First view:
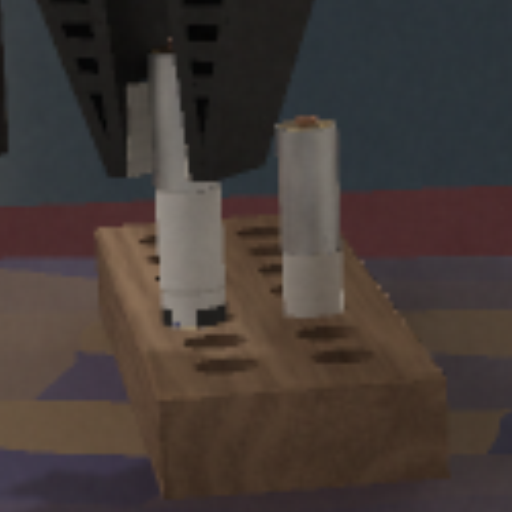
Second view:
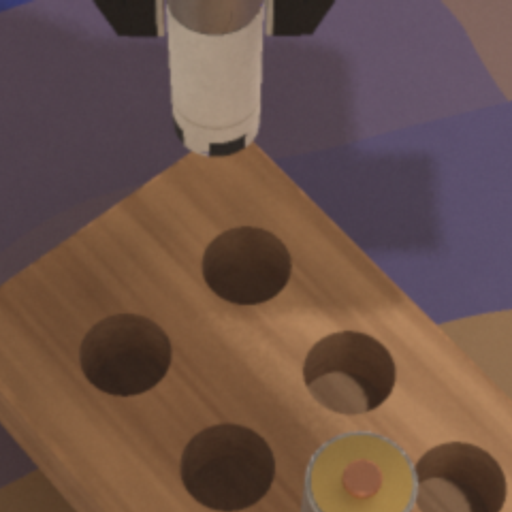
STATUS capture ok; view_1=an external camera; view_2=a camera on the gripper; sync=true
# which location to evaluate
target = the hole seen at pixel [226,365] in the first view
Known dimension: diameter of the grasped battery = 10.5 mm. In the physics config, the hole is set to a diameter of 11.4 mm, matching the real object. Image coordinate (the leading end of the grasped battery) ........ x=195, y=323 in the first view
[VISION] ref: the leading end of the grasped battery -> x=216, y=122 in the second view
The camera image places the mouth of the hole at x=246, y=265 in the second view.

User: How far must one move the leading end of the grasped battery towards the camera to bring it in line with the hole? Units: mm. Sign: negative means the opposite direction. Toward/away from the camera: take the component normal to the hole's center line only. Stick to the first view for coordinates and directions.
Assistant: -13.5
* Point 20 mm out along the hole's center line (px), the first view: x=221, y=245
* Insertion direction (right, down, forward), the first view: [0.07, 0.95, 0.32]
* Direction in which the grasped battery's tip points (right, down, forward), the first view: [0.07, 0.94, 0.32]
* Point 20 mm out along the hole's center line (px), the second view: x=248, y=173
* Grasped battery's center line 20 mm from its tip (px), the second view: x=214, y=8
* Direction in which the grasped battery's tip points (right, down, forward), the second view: [-0.01, 0.36, 0.93]
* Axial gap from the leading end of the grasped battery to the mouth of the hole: 10.2 mm
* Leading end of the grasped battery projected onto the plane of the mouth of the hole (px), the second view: x=217, y=171
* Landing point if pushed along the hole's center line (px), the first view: x=198, y=385
